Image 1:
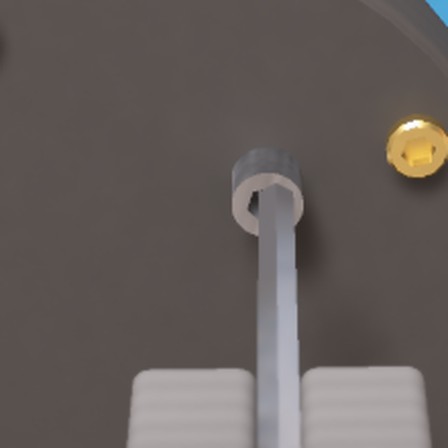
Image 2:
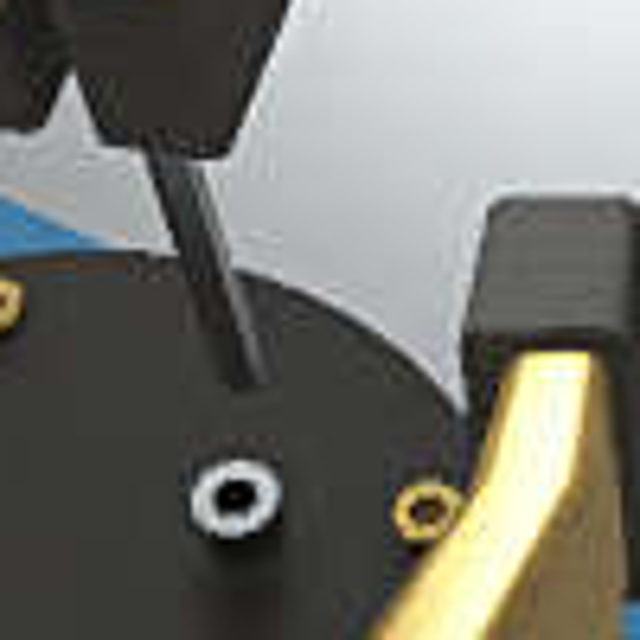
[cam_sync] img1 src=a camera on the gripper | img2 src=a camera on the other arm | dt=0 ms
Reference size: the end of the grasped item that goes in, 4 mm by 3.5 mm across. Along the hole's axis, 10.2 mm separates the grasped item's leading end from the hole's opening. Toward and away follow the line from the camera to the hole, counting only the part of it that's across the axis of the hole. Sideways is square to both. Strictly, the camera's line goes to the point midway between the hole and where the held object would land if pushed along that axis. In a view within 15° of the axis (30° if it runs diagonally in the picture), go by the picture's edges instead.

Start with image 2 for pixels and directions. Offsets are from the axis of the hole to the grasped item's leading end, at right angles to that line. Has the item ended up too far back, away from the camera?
Yes

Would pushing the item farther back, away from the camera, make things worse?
Yes

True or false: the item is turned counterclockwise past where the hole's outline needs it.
True

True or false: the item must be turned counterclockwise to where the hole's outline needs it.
False

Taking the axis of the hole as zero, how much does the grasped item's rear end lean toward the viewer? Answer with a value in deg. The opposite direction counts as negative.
-1

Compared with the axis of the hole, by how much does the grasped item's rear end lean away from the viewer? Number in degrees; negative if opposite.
1
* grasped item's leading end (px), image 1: [276, 200]
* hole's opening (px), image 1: [267, 205]
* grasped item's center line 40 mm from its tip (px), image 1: [279, 423]
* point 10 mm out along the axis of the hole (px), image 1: [268, 253]
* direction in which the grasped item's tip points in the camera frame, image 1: [-0.01, -0.60, 0.80]
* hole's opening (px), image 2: [235, 497]
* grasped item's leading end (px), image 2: [243, 378]
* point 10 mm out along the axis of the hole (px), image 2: [213, 437]
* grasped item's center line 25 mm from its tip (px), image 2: [184, 195]
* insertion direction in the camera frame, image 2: [-0.02, 0.54, 0.84]
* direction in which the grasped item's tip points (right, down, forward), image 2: [-0.02, 0.55, 0.83]
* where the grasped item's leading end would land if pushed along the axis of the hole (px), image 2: [264, 441]
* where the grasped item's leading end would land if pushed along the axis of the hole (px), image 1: [274, 152]
